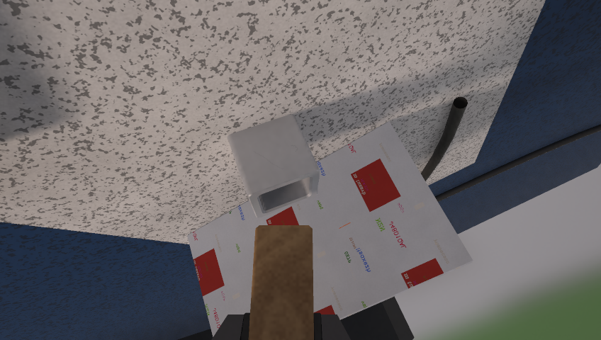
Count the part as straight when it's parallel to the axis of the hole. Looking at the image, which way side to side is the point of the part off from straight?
Right
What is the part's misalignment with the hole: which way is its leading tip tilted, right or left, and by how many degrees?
Right, 22 degrees
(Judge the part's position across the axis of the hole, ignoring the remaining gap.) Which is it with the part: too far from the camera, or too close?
Too close to the camera, 4.2 mm.
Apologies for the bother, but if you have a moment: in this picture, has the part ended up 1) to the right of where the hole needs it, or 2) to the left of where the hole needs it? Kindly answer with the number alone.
2
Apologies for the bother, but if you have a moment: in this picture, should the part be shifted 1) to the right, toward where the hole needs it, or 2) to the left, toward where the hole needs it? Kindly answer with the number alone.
1
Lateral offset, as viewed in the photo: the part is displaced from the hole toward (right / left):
Left
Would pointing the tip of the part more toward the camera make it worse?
No
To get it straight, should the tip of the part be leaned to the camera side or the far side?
Lean it 2° to the camera side.
